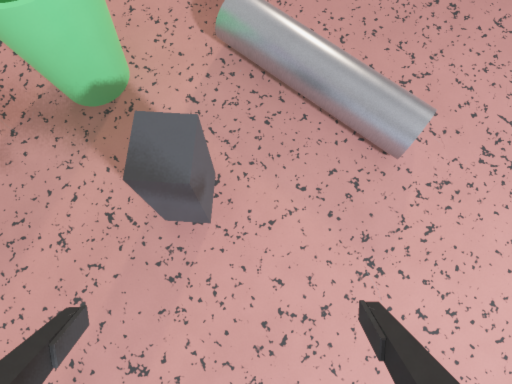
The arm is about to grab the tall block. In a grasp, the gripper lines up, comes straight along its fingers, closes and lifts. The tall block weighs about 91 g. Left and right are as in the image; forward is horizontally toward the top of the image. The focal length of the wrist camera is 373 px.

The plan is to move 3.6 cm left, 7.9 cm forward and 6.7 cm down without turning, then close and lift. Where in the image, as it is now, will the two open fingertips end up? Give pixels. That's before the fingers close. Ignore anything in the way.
[93, 161] and [250, 159]

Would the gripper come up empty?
No.

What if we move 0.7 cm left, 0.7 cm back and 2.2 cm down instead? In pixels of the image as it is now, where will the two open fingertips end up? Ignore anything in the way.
[92, 333] and [326, 328]

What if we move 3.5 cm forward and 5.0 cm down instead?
[142, 235] and [324, 232]

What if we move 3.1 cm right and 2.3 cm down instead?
[196, 313] and [423, 309]

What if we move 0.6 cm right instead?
[107, 314] and [377, 309]

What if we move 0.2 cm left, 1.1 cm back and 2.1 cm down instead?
[102, 346] and [340, 341]

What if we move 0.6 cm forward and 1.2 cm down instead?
[105, 297] and [349, 292]

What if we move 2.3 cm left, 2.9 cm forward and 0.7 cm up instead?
[19, 222] and [286, 218]
